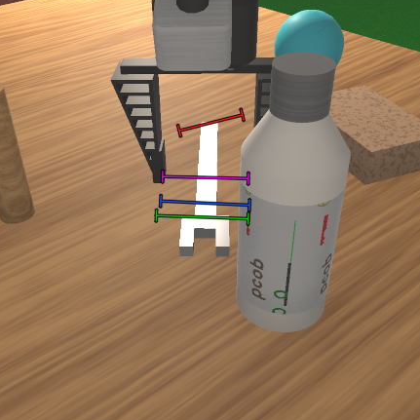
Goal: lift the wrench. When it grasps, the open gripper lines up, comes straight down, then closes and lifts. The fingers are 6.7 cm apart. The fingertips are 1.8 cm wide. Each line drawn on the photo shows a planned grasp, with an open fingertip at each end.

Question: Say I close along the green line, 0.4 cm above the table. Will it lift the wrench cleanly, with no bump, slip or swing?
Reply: Yes
